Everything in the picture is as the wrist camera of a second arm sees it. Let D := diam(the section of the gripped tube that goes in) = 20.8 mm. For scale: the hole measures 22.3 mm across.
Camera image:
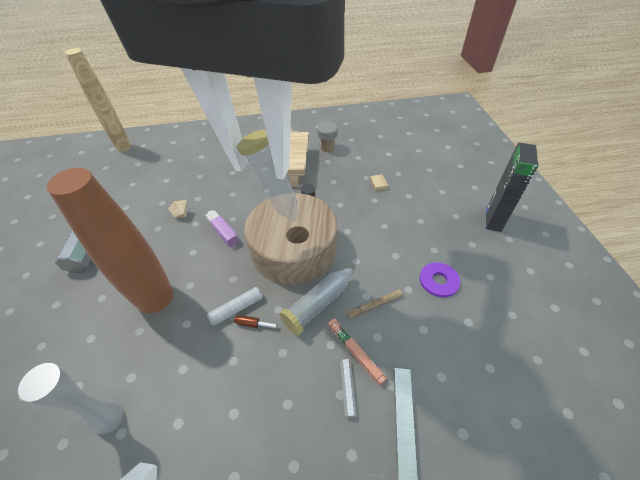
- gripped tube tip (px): (294, 220)
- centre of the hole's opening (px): (297, 234)
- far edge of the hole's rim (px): (296, 226)
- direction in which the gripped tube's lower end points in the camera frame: [0.34, 0.70, 0.63]
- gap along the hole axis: 33 mm
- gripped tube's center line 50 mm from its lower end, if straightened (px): (289, 176)

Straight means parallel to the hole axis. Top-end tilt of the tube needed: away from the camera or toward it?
The top end needs tilting 10.3° toward the camera.

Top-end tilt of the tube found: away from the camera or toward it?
The top end is tilted 10.3° away from the camera.

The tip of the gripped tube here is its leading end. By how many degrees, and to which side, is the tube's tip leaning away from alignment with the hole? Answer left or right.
17.5 degrees, right

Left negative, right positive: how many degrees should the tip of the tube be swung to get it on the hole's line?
-17.5°

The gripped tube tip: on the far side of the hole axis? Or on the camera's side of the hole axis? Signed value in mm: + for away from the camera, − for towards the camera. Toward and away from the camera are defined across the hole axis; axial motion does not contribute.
-11

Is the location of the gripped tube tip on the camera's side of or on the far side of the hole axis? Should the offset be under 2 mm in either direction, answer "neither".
camera's side
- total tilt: 20.2°
